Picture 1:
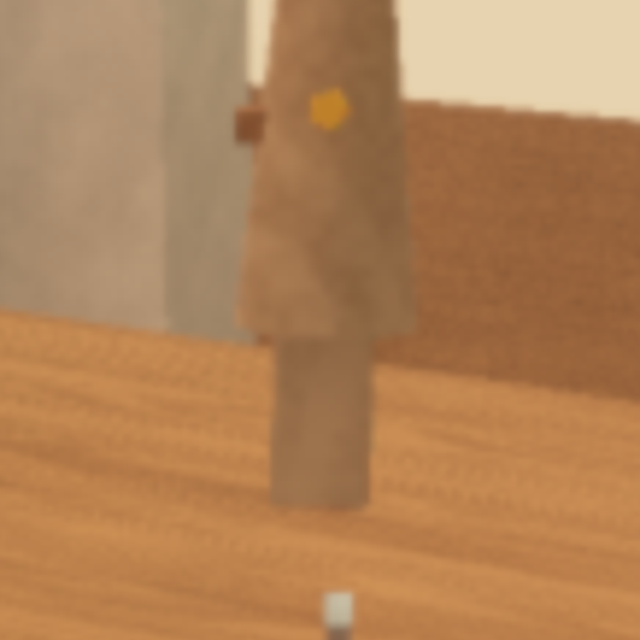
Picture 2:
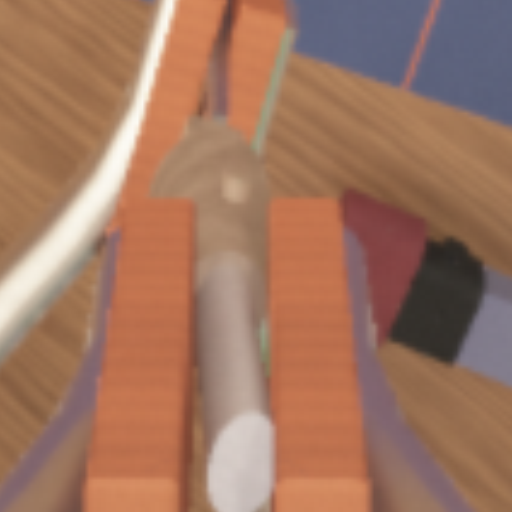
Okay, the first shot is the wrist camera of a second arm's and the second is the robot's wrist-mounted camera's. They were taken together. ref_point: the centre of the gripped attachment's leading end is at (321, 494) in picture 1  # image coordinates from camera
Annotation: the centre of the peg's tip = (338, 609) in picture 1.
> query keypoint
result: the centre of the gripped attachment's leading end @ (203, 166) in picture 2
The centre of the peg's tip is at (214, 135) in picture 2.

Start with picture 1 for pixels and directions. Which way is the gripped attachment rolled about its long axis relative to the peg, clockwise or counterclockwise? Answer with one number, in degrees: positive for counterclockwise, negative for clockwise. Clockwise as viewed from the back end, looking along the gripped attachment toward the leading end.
-1
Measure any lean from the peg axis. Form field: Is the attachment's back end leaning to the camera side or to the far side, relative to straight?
The back end leans 9° to the far side.
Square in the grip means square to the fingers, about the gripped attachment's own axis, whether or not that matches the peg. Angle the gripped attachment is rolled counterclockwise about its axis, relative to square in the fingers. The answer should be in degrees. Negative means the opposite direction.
-17
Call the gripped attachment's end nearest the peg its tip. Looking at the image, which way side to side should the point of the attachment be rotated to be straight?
Right
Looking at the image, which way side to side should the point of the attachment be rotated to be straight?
Right
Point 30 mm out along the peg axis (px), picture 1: (337, 194)
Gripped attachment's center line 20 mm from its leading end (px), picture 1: (329, 211)
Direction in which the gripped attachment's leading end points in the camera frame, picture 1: [-0.03, 0.99, -0.13]
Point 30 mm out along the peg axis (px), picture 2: (209, 271)
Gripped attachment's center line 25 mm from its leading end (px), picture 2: (214, 248)
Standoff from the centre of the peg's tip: 8.3 mm
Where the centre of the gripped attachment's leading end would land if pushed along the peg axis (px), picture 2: (205, 132)
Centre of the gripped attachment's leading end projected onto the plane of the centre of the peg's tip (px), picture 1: (321, 609)
